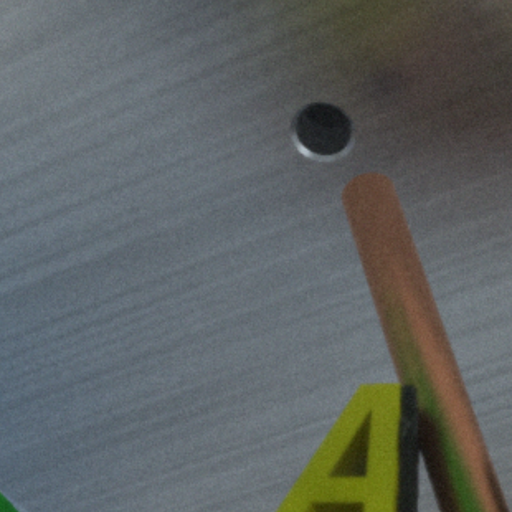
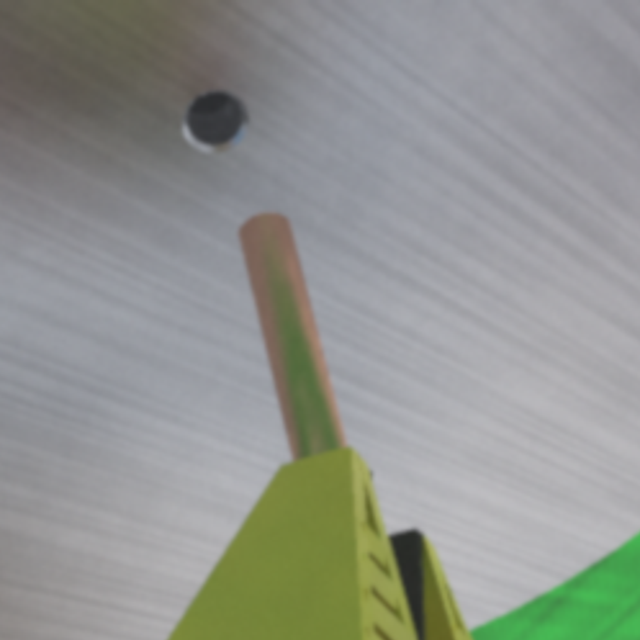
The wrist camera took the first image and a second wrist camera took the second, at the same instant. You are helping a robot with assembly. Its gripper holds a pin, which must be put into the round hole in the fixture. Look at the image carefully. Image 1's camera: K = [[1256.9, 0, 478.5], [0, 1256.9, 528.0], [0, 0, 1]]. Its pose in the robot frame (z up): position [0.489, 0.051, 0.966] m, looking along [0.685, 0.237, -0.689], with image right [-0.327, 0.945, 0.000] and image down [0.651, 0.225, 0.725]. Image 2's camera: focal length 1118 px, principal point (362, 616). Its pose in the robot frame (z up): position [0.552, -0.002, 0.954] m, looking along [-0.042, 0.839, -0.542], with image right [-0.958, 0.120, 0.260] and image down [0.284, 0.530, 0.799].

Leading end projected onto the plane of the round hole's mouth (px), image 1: (374, 134)
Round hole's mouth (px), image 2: (215, 122)
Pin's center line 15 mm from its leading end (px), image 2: (301, 379)
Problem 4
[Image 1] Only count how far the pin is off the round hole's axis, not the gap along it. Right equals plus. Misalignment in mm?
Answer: 4.5 mm
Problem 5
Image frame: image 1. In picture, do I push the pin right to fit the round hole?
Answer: No
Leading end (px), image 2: (263, 227)
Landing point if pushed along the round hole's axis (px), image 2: (241, 161)
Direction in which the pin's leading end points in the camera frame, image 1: [-0.26, -0.79, 0.55]
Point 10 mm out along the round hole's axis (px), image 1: (312, 192)
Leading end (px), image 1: (367, 192)
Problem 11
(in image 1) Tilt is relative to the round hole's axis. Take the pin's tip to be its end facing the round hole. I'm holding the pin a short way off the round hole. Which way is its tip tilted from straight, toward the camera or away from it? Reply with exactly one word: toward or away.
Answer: toward
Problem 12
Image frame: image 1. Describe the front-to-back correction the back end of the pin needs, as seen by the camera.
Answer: Leaning toward the camera
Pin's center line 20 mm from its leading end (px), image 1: (424, 362)
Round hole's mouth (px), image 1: (323, 132)
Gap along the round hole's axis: 9.7 mm
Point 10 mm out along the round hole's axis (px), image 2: (238, 189)
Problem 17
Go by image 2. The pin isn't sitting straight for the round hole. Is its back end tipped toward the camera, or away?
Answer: Away
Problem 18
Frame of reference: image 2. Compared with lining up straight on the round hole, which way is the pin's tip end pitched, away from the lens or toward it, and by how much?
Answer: Toward the lens, 17°
